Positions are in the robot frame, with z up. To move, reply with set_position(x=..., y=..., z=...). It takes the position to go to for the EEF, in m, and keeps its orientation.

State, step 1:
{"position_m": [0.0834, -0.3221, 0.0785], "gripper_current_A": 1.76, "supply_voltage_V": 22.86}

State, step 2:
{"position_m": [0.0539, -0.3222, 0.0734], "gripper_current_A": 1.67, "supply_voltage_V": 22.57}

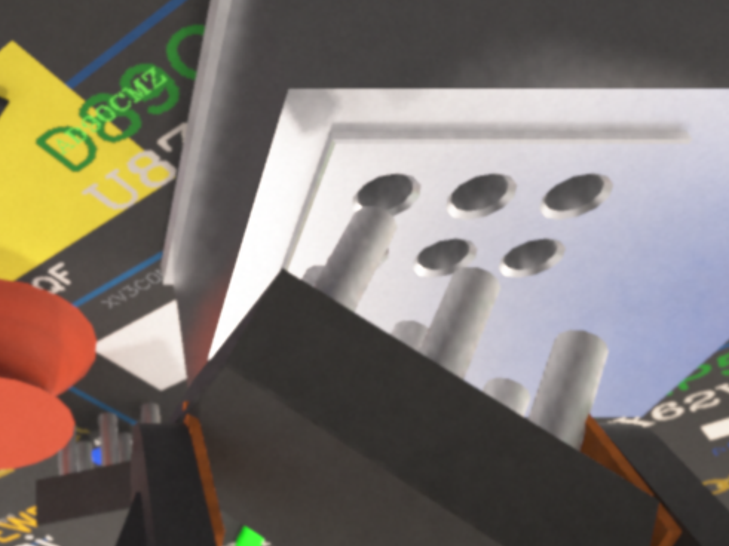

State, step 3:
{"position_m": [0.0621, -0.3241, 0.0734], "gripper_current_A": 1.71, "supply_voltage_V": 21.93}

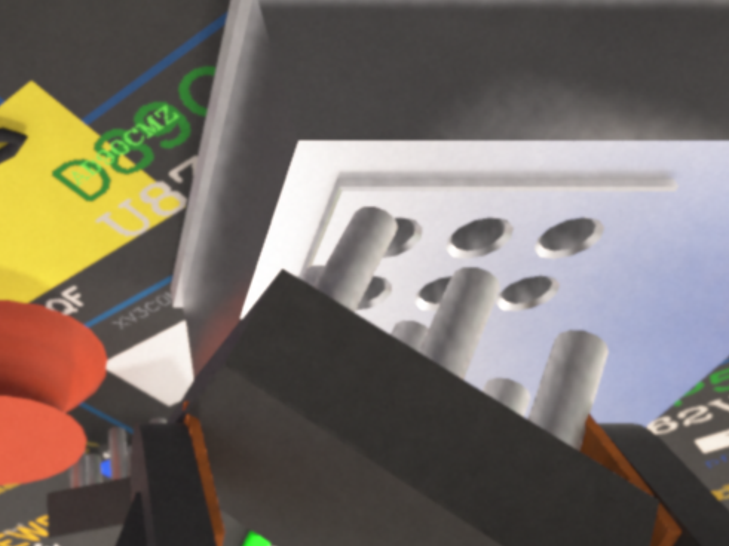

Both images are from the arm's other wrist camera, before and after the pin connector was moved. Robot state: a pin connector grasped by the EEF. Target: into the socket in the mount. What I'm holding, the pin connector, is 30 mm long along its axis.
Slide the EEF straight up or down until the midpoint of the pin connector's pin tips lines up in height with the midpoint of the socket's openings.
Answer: set_position(x=0.0621, y=-0.3241, z=0.0548)

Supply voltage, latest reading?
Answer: 21.93 V
